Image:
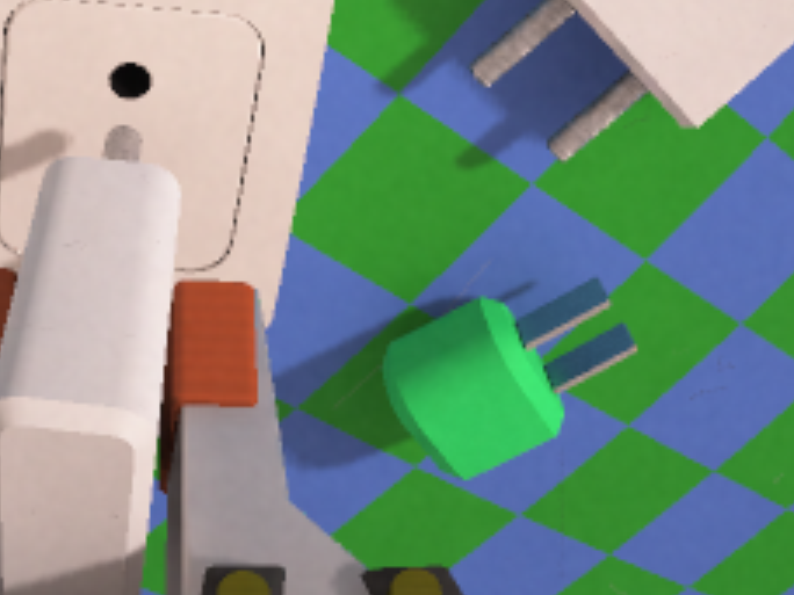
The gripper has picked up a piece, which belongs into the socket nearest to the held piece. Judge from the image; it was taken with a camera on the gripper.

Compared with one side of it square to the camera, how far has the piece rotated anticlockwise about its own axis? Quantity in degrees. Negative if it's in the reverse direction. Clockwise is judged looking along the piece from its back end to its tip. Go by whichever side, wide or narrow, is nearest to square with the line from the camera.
+4
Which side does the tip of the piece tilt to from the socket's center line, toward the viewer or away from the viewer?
toward
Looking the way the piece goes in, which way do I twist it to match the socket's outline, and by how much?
Clockwise, 2°
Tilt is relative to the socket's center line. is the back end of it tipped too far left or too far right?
left
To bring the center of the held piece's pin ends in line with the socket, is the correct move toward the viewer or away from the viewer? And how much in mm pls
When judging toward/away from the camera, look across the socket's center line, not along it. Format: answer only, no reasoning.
toward, 5 mm
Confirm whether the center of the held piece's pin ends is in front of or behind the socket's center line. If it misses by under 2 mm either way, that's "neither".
behind
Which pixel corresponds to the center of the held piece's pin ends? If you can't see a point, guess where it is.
(120, 198)
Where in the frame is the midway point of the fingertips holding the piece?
(93, 331)
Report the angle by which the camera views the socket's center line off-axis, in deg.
33°
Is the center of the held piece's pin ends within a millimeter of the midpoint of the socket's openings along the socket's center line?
no
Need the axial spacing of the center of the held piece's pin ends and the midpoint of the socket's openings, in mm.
6 mm
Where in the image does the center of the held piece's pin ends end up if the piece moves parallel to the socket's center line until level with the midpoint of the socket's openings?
(121, 174)
